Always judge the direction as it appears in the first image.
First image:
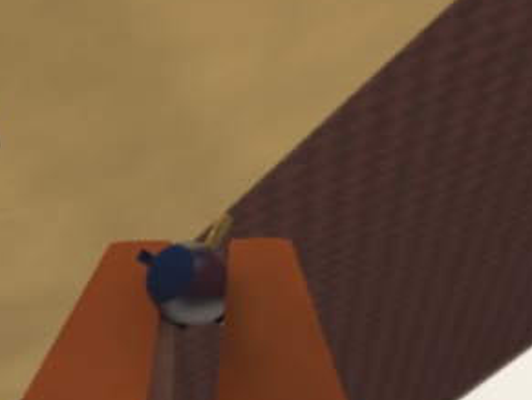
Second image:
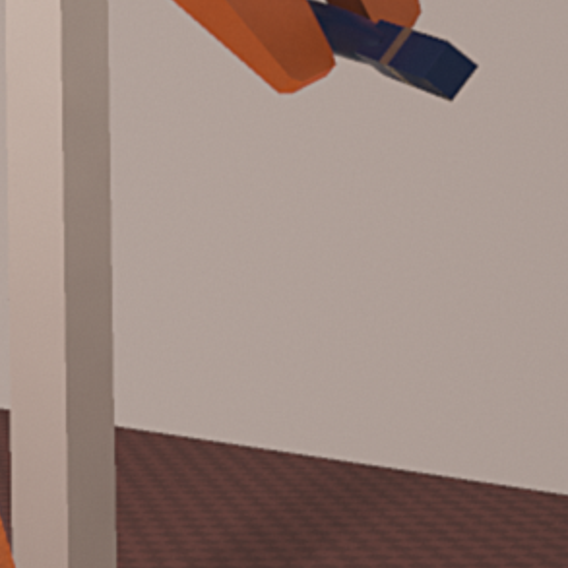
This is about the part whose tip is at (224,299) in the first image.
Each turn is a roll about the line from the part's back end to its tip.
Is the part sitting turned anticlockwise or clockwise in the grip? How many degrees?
Clockwise, 30 degrees
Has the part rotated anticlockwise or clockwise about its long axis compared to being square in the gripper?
Clockwise
